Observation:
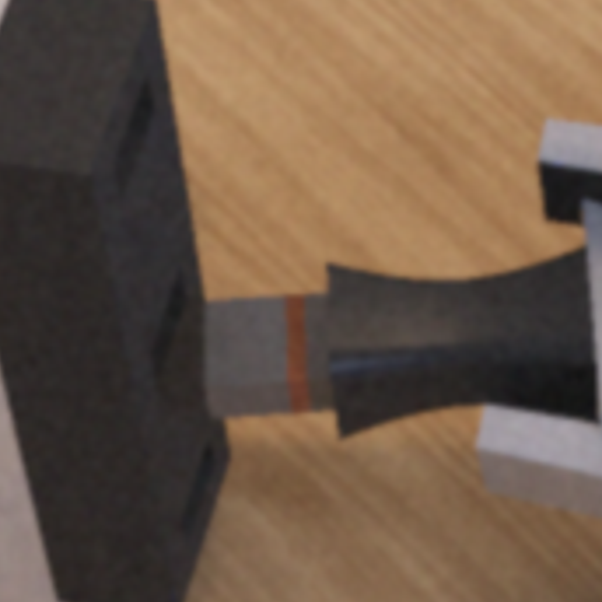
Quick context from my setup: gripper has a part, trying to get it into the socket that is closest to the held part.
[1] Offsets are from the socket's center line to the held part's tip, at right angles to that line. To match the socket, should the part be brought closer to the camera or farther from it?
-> Farther

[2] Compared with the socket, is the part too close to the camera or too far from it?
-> Too close

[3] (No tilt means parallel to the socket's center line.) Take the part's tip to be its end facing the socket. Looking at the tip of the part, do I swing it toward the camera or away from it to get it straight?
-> Away

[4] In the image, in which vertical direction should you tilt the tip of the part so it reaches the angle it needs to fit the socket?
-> Up

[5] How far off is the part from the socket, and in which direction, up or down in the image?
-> 3.8 mm down

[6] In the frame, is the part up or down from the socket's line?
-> It's down from the line in the frame.
